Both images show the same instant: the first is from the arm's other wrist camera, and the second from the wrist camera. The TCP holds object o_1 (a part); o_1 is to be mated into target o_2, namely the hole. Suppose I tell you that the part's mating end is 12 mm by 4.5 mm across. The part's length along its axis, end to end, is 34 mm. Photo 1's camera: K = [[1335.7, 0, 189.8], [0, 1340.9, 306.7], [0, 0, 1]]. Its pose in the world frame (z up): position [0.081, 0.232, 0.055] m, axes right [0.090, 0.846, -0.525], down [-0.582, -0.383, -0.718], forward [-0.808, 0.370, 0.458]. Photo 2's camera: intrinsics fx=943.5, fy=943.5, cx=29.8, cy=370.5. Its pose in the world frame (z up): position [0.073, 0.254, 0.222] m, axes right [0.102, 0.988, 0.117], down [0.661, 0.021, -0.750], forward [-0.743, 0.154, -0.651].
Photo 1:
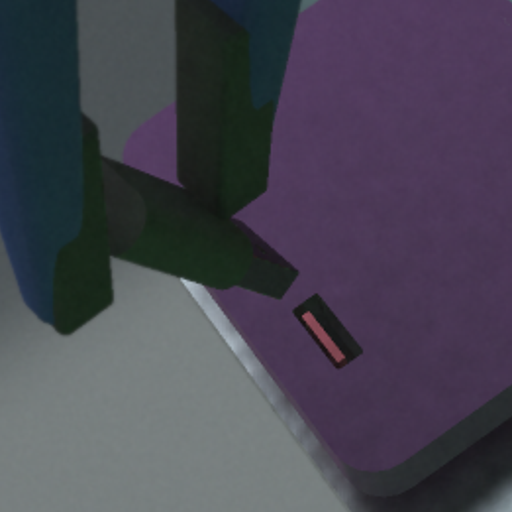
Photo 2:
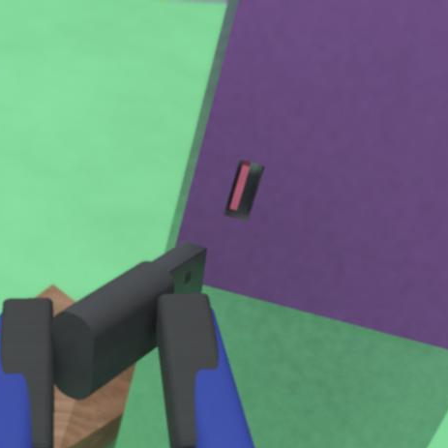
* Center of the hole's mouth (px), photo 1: (327, 331)
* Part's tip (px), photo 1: (260, 260)
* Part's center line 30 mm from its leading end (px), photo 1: (119, 209)
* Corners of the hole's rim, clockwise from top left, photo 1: (290, 310), (317, 292), (364, 351), (337, 371)
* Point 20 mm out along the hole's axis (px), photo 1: (305, 276)
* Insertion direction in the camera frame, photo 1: [0.24, 0.39, 0.89]
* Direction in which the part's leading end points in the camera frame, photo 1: [0.57, 0.16, 0.81]
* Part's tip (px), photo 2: (192, 275)
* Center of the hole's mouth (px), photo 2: (243, 191)
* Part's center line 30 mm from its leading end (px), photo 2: (86, 346)
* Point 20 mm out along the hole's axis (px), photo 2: (231, 242)
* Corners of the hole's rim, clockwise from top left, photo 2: (239, 159), (265, 165), (247, 221), (223, 215)
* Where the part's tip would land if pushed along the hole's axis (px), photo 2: (218, 187)
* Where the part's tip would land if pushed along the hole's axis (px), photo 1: (302, 352)
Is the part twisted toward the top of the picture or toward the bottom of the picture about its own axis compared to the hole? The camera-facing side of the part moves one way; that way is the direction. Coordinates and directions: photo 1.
Up
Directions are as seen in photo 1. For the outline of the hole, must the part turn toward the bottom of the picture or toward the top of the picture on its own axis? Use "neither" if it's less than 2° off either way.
Down
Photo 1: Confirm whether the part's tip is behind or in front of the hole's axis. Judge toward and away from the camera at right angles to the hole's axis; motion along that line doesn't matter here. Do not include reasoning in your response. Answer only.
In front
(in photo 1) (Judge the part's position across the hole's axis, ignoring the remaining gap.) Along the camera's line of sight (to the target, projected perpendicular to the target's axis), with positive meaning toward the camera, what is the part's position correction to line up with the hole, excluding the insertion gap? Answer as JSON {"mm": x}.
{"mm": -1.7}
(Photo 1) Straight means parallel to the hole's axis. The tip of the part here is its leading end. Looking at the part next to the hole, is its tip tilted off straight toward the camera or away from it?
Its tip is tilted off away from the camera.
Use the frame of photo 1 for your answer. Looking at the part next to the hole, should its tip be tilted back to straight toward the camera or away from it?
Its tip should be tilted back toward the camera.
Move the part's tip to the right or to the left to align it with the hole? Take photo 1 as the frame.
Right
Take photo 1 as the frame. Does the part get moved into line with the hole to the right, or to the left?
right
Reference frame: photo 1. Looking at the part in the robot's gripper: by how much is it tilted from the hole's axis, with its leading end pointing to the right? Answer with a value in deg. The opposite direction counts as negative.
23
